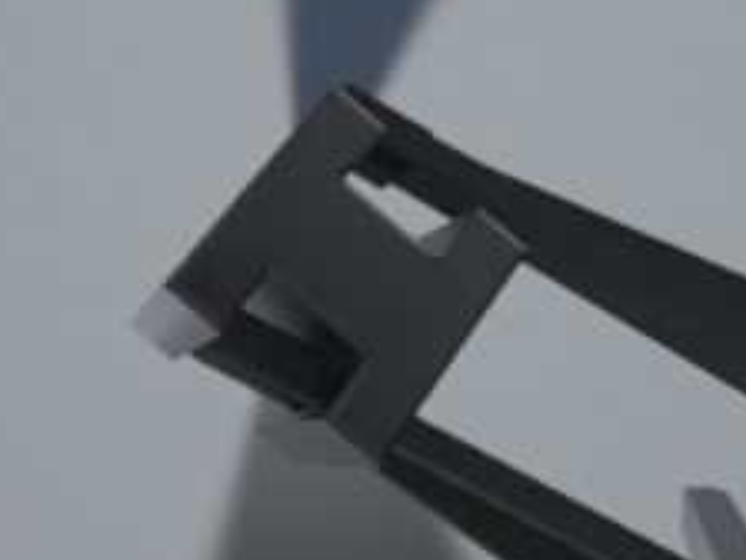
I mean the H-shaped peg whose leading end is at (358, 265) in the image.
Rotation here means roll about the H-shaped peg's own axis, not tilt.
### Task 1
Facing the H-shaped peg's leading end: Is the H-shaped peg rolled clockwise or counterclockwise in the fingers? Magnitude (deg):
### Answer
Clockwise, 11.7°

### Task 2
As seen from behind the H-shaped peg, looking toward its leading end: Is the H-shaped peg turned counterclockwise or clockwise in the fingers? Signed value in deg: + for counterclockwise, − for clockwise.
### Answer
11.7

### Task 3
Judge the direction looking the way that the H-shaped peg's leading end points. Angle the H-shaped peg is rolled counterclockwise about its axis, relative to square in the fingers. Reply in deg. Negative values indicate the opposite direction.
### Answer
11.7
